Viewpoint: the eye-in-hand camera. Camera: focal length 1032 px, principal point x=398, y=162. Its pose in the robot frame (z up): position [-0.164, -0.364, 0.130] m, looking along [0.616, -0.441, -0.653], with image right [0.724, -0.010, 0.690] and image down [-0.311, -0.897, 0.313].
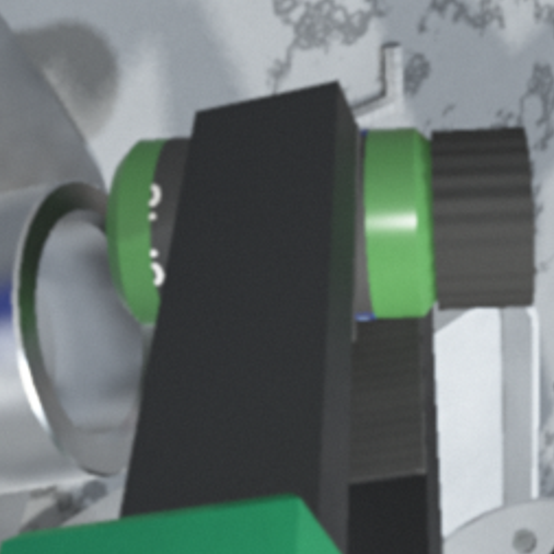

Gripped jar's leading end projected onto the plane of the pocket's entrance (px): x=99, y=239
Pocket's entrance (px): x=101, y=323
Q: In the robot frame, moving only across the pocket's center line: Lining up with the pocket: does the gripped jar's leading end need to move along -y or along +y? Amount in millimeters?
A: -y, 7.8 mm
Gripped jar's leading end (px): x=132, y=232
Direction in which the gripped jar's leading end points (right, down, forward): [-1.00, 0.04, 0.05]
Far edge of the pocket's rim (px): x=147, y=310
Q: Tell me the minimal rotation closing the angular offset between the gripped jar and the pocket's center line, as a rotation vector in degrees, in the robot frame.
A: [-8, -3, 8]
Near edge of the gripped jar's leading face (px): x=106, y=236
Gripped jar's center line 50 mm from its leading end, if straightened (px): x=504, y=157
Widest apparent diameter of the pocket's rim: 215 px
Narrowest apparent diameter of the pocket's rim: 105 px
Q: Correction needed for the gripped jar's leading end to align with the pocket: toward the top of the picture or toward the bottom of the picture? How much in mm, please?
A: Down, 10.9 mm
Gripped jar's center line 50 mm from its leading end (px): x=513, y=217
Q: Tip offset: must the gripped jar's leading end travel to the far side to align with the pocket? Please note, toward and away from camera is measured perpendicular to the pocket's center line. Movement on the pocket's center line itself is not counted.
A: No
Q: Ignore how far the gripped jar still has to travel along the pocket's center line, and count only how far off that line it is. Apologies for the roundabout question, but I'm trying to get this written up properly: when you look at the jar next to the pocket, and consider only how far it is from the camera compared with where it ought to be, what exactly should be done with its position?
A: Move it closer to the camera
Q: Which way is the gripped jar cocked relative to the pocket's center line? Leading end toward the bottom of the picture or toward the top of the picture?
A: Up
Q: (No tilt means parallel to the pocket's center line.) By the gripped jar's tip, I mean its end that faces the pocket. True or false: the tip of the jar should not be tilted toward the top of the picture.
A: True
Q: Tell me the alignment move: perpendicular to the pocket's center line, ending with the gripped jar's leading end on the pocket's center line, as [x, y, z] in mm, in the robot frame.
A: [-4.6, -7.8, 6.8]
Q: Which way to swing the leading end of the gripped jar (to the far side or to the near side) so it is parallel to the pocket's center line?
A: Far side
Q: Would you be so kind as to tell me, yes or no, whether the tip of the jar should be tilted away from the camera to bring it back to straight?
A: Yes
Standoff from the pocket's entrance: 4.8 mm
